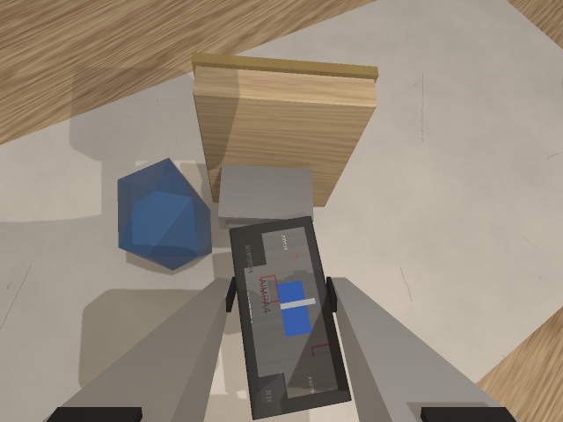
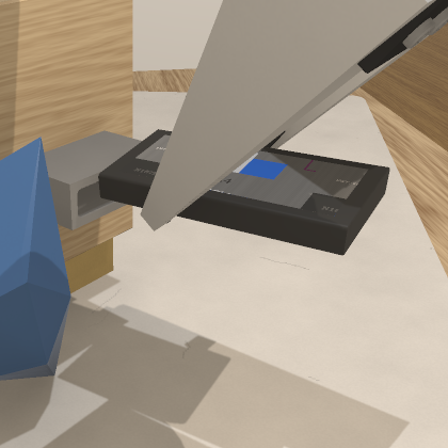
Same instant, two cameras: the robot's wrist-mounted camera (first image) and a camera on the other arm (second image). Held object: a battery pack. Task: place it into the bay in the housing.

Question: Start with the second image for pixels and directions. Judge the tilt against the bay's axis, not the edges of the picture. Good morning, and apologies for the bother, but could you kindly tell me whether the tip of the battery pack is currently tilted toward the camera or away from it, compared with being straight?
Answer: Toward

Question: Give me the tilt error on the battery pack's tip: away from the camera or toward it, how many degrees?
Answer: Toward the camera, 8°

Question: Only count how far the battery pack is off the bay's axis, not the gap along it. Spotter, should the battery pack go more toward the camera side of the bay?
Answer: No

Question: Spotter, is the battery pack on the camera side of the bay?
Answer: Yes

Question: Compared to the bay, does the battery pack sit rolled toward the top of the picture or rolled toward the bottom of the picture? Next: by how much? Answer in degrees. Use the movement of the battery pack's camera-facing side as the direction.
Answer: Down, 6°

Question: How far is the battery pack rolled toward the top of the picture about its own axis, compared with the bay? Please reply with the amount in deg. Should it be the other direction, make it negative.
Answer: -6

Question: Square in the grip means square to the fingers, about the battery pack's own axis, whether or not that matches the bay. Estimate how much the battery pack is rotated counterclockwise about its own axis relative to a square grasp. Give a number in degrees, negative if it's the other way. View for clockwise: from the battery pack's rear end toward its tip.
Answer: 0

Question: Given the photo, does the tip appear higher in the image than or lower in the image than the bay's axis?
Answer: Higher

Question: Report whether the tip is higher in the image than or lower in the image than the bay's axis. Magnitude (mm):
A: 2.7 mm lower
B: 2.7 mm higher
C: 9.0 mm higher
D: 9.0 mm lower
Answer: C
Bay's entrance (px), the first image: [265, 224]
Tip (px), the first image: [270, 225]
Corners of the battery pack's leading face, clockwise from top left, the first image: [228, 228], [311, 215], [309, 222], [231, 234]
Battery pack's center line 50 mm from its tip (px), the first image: [289, 334]
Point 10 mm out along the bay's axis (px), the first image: [265, 243]
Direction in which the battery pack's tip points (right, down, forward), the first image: [-0.17, -0.91, 0.38]
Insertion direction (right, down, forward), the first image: [0.00, -0.92, 0.40]
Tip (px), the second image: [130, 162]
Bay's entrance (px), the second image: [118, 186]
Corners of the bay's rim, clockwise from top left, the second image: [77, 191], [155, 157], [155, 183], [78, 218]
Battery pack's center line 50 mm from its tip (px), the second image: [272, 190]
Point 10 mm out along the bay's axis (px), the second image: [140, 194]
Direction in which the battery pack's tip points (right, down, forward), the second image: [-0.82, -0.29, 0.50]
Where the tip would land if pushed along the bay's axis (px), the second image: [122, 159]
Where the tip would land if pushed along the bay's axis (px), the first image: [270, 217]
